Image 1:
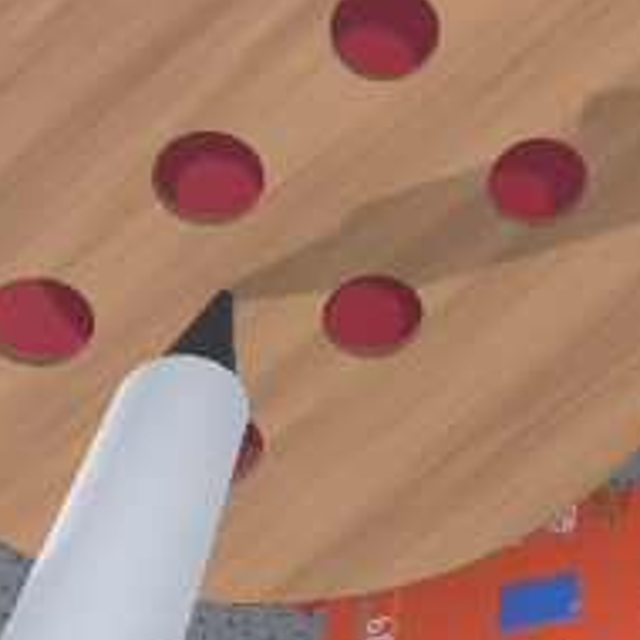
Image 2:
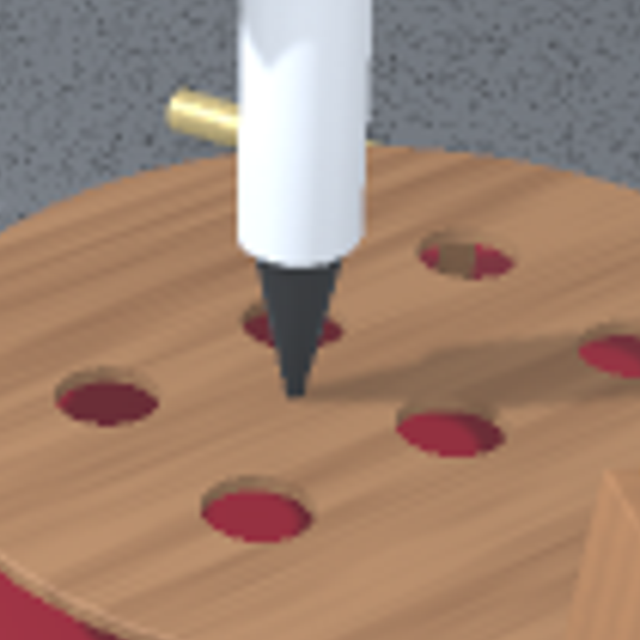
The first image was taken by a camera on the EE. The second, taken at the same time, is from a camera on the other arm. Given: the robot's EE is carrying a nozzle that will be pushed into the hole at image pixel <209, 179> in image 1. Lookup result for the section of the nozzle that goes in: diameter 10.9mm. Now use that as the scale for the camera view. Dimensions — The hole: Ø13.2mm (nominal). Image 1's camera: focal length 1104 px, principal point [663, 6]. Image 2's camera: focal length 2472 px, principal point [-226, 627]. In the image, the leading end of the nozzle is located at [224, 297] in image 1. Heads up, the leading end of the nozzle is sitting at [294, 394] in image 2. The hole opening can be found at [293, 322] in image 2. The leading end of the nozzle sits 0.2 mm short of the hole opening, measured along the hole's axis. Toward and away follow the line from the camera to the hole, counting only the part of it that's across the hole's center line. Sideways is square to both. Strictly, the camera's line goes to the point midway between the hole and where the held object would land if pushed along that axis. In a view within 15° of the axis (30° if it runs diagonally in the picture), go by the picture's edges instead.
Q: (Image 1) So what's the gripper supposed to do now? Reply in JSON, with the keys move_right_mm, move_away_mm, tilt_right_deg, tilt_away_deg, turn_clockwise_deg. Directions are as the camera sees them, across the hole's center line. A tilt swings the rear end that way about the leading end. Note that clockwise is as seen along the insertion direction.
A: {"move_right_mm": -6.4, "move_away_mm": -15.7, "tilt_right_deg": 2, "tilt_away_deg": 0, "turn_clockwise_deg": 0}

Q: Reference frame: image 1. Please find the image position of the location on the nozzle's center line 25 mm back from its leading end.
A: [174, 428]

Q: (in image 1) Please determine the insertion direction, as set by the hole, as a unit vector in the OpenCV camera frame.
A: [-0.19, -0.33, 0.92]

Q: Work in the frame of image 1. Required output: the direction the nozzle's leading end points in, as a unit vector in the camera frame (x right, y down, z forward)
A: [-0.16, -0.32, 0.93]

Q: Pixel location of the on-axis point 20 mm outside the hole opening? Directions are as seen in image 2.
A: [304, 180]

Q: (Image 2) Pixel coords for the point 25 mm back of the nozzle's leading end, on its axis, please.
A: [300, 209]

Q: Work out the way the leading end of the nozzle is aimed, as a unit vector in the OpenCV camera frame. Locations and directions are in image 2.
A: [0.10, 0.79, 0.60]

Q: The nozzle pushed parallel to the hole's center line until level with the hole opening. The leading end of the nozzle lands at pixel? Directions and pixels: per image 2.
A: [294, 395]

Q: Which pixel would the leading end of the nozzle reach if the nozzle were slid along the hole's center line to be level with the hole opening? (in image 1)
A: [225, 296]

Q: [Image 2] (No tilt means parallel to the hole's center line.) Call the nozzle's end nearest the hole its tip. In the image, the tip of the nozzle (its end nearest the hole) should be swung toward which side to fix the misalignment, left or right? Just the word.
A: left

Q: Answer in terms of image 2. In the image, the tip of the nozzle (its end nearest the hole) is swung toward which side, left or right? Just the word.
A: right
